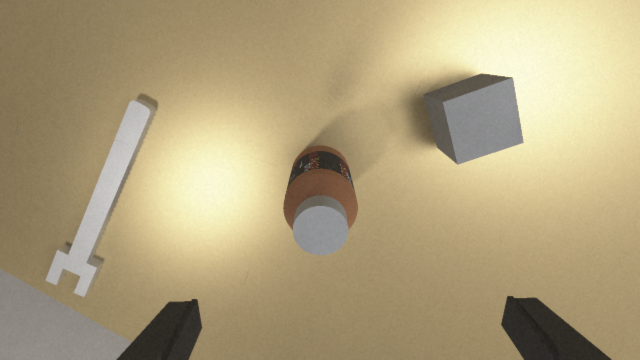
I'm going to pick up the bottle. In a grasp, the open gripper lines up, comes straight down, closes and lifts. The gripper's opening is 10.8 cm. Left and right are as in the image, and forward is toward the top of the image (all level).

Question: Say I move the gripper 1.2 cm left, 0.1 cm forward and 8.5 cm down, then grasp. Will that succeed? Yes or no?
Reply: Yes

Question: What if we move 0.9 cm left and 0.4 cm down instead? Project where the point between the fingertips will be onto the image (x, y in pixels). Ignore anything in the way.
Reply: (326, 303)
